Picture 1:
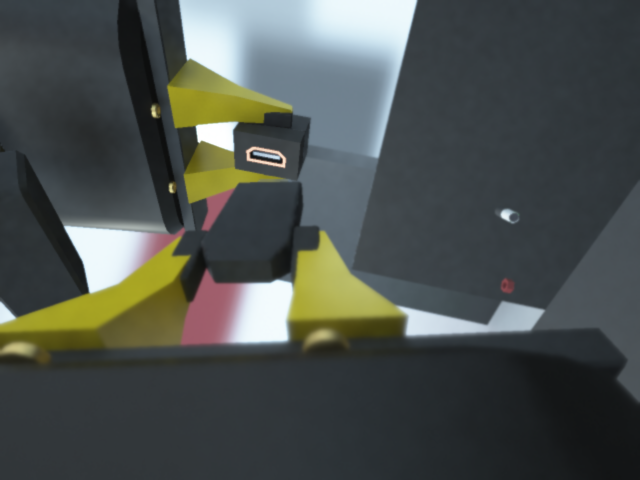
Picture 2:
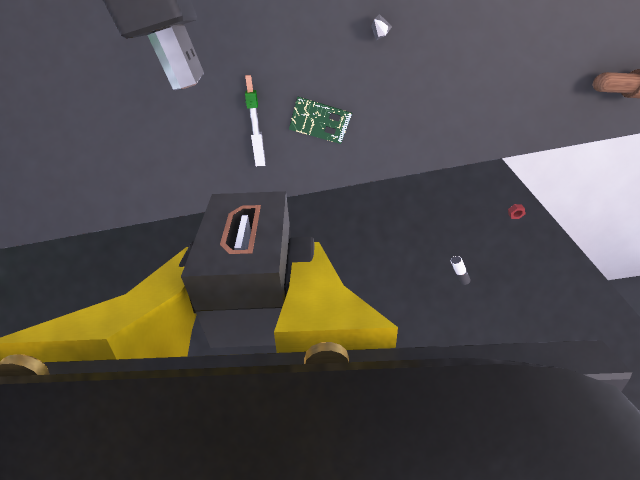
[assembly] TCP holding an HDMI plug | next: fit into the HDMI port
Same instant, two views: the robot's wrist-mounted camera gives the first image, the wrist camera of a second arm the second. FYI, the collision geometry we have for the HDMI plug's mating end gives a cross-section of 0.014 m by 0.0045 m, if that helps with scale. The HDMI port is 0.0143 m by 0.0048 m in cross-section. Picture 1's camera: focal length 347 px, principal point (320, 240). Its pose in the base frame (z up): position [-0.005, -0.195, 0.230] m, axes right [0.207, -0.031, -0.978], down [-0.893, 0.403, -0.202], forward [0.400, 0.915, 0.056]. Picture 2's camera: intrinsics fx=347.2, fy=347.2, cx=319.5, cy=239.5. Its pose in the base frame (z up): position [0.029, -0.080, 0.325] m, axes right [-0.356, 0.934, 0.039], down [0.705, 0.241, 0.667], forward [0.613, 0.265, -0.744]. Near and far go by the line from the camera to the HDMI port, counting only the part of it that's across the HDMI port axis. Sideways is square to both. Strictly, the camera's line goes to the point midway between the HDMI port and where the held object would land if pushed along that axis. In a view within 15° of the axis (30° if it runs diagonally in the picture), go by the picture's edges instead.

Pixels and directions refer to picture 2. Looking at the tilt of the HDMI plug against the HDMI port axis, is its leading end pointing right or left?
Right

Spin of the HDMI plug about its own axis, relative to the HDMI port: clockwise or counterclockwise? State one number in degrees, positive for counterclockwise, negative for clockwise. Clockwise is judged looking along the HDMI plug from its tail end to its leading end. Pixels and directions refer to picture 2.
10

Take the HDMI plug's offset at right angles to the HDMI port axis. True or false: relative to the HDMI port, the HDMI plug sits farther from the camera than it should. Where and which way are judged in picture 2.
True

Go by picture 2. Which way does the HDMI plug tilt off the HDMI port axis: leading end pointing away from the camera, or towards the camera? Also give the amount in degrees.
9° towards

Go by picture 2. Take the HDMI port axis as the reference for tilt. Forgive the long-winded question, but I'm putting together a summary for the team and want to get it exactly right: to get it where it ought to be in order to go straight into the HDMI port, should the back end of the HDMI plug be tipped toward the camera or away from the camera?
Toward
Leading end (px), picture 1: (275, 184)
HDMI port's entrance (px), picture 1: (266, 156)
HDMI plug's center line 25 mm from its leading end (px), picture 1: (262, 218)
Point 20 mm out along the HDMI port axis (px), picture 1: (251, 183)
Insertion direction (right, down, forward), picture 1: [0.16, -0.68, 0.72]
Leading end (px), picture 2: (189, 82)
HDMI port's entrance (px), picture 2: (240, 227)
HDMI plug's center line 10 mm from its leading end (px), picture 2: (162, 21)
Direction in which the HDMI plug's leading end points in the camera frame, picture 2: [0.25, 0.79, 0.56]
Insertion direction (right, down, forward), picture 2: [0.03, 0.76, 0.65]
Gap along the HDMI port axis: 0.0268 m
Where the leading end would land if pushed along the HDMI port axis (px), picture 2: (220, 201)
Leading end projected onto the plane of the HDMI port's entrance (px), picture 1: (291, 147)
